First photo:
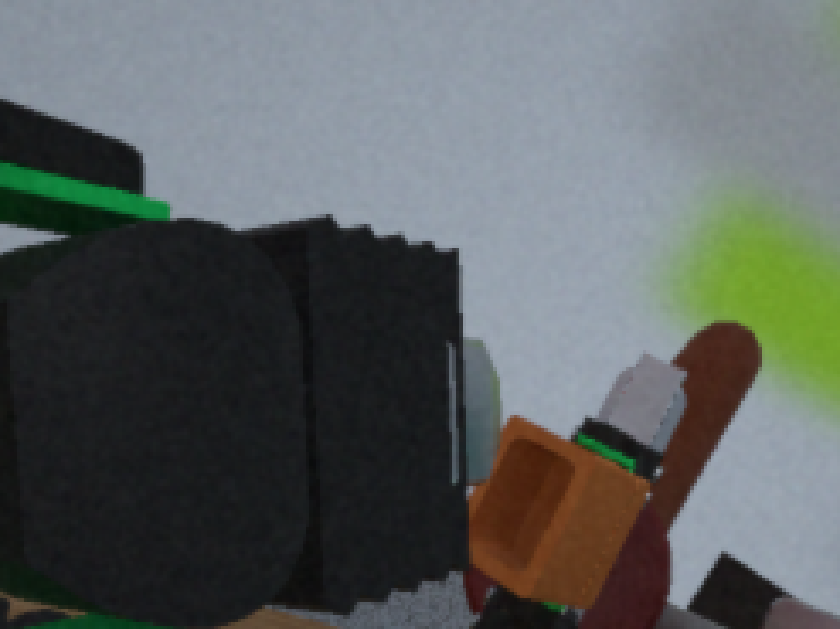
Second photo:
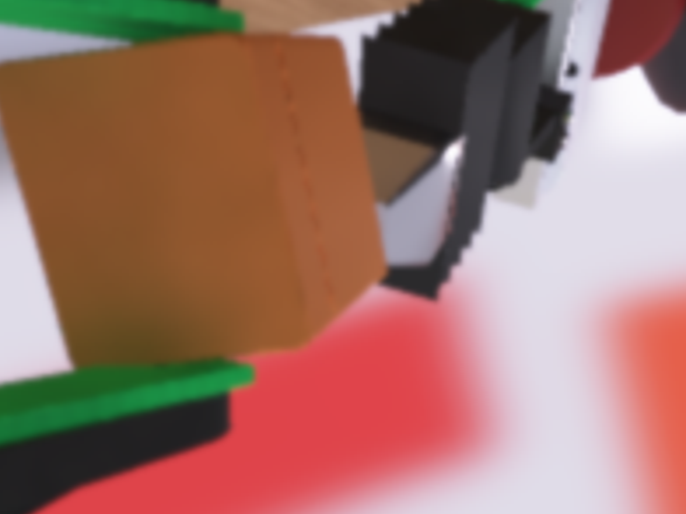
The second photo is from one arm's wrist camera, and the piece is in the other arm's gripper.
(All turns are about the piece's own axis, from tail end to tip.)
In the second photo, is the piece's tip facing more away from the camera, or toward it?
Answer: toward
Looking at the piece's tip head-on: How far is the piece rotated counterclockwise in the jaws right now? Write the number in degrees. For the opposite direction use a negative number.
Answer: 0
